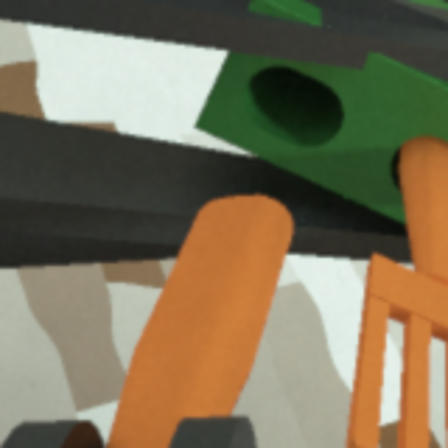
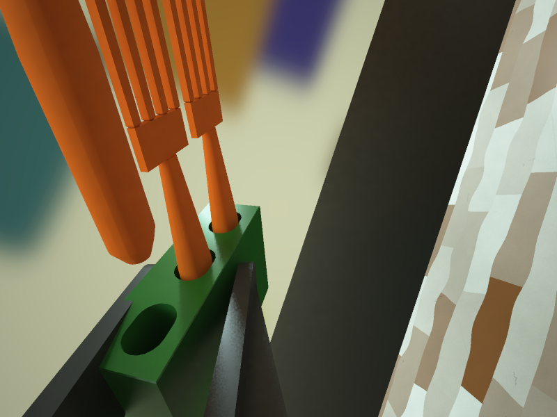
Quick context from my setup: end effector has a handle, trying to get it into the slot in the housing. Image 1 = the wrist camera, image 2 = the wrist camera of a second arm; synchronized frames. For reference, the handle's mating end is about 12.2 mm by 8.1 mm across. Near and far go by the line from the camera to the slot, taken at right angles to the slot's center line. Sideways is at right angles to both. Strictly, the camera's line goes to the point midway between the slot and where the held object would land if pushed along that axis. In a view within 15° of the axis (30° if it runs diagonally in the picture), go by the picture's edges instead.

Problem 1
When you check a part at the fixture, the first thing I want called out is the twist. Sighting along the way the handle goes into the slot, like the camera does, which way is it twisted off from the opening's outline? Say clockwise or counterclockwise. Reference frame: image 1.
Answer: counterclockwise
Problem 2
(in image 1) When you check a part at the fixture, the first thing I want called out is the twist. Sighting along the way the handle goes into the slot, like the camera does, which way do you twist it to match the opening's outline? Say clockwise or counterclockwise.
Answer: clockwise
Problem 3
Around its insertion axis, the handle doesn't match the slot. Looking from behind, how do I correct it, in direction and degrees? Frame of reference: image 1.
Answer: Clockwise by 31°
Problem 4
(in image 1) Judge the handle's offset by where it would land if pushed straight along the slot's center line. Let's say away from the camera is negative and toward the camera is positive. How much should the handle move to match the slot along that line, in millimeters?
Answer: +6 mm
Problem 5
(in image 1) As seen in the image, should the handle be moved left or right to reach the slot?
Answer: Right
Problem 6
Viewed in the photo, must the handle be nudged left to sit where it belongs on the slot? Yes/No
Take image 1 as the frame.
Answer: No
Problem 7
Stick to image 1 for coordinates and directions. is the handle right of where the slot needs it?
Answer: no
